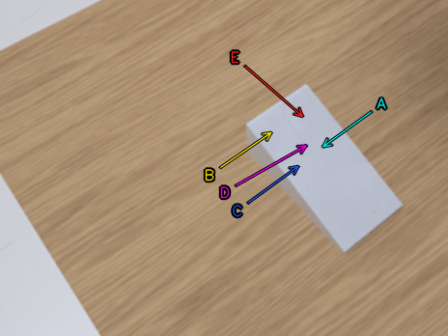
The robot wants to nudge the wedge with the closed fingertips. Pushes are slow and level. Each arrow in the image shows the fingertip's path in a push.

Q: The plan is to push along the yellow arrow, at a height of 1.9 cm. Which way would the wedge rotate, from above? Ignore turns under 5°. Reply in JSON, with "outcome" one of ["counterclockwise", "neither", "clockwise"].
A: {"outcome": "clockwise"}
